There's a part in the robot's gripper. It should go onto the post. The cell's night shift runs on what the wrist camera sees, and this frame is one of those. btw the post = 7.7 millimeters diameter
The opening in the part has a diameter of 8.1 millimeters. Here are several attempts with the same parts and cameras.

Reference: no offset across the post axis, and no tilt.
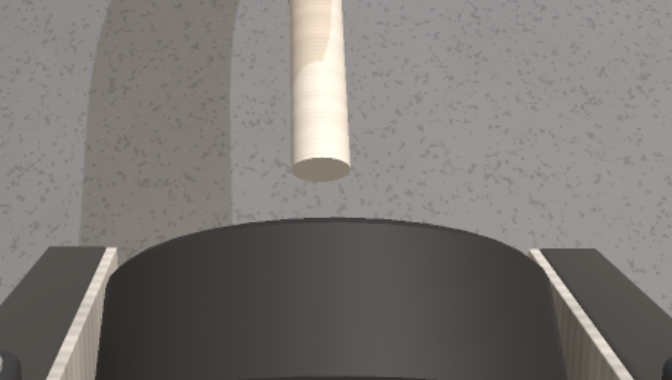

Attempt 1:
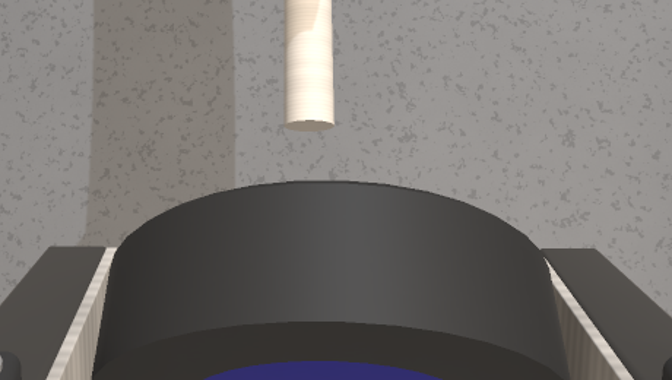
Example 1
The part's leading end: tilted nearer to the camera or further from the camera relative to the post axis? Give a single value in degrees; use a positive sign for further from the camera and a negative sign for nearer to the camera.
21
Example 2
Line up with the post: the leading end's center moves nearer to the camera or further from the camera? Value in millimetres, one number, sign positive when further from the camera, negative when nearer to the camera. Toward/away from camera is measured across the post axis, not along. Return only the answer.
21
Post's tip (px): (309, 126)
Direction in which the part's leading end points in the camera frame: [0.04, -0.76, 0.65]

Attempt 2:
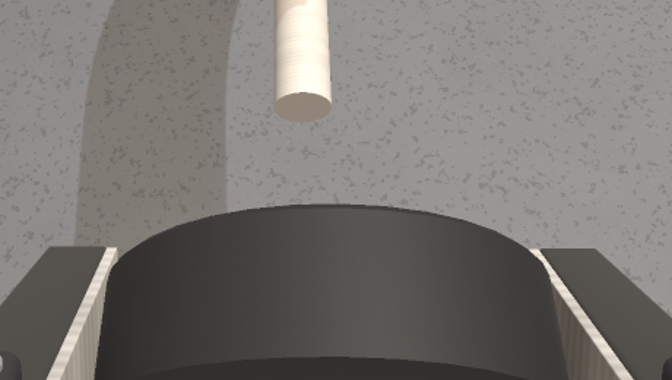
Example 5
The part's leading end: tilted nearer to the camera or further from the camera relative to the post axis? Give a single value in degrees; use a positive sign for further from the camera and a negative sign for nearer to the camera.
0
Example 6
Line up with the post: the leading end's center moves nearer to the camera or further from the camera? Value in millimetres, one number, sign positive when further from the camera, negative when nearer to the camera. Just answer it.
-3
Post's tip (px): (302, 107)
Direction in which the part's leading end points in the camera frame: [0.02, -0.81, 0.59]
